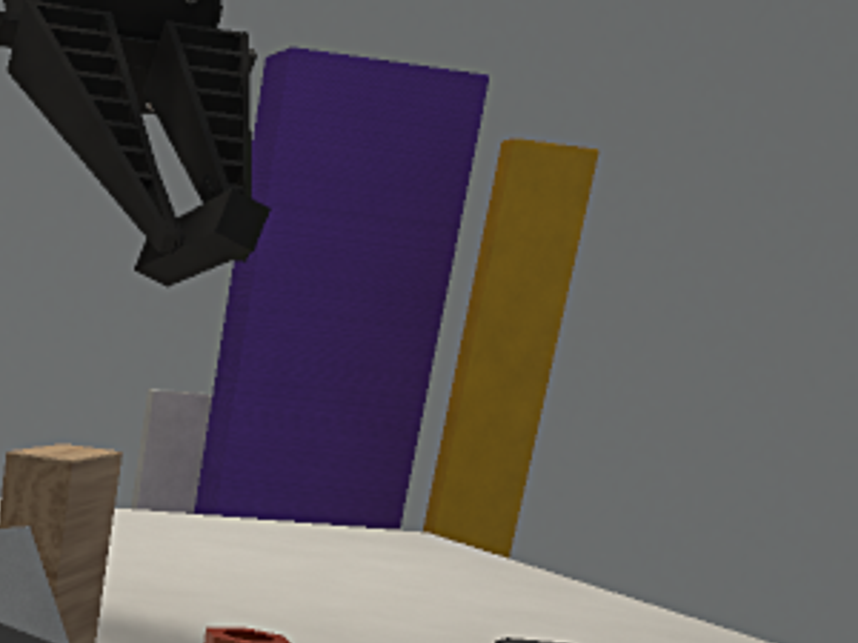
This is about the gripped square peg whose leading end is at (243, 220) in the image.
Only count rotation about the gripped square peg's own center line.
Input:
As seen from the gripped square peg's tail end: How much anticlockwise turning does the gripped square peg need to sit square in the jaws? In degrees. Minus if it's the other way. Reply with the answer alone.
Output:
-19
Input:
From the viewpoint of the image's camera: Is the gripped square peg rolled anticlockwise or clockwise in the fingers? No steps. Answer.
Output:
clockwise
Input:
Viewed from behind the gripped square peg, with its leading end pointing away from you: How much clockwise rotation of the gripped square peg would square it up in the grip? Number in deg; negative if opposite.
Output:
+19
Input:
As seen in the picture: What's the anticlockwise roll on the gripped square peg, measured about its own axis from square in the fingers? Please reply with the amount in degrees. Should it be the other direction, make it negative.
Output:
-19
